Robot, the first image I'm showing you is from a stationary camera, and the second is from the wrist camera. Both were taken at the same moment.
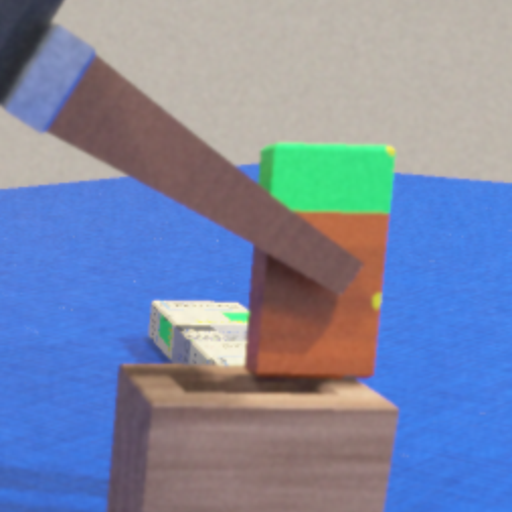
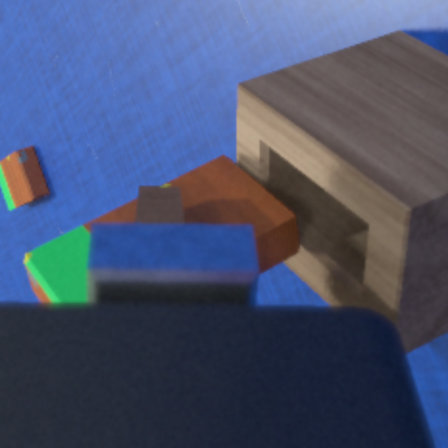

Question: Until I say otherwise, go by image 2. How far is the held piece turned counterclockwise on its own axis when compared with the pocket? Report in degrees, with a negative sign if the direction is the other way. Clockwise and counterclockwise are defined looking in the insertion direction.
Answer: 0
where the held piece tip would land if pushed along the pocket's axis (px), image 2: (267, 198)
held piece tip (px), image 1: (307, 376)
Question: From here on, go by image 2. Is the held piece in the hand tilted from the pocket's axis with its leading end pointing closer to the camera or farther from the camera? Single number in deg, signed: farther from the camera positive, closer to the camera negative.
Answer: -6
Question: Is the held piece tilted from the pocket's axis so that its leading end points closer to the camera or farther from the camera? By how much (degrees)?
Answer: closer, 6°
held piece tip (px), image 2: (263, 199)
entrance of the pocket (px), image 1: (251, 383)
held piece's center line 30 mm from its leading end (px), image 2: (90, 292)
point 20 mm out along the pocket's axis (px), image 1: (266, 256)
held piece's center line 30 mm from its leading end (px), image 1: (324, 184)
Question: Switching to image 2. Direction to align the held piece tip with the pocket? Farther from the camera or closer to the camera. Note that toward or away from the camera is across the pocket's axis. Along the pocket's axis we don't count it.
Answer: closer
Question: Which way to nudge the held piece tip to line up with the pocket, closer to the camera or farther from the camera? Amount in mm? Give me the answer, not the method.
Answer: closer, 9 mm
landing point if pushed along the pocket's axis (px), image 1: (306, 379)
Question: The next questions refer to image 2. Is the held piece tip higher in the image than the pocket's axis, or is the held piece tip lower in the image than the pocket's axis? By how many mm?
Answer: higher, 5 mm
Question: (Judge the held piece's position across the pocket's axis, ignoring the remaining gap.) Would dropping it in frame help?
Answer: Yes
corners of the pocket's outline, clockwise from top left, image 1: (173, 374), (309, 376), (332, 393), (190, 391)
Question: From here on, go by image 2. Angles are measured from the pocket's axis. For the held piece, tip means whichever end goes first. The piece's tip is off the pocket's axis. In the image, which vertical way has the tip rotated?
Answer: Up
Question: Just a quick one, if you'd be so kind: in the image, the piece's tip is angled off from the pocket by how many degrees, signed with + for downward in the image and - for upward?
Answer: -6°
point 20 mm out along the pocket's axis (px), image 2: (189, 265)
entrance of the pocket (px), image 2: (308, 215)
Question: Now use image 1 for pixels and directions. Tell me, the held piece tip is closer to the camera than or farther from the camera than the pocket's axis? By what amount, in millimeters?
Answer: farther, 6 mm
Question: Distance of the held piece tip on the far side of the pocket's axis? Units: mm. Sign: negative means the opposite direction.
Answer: 6
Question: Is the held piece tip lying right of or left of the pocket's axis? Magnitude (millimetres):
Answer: right, 8 mm
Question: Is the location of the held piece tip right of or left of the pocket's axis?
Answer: right
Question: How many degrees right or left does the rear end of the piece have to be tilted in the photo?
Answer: 2° right.
